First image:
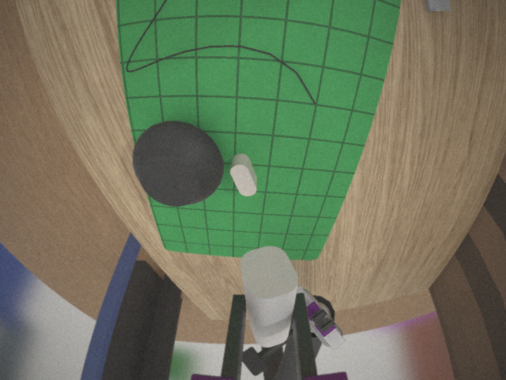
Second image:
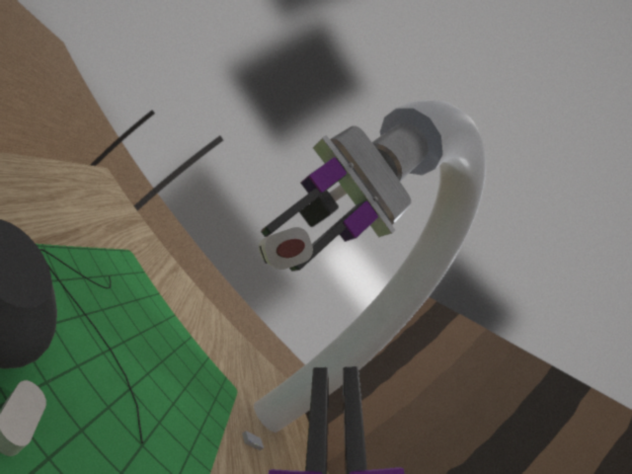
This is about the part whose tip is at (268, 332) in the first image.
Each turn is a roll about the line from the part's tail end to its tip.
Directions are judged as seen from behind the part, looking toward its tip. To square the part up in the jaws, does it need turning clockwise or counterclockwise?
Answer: Clockwise
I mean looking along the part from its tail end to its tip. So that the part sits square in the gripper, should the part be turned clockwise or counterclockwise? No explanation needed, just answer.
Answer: Clockwise
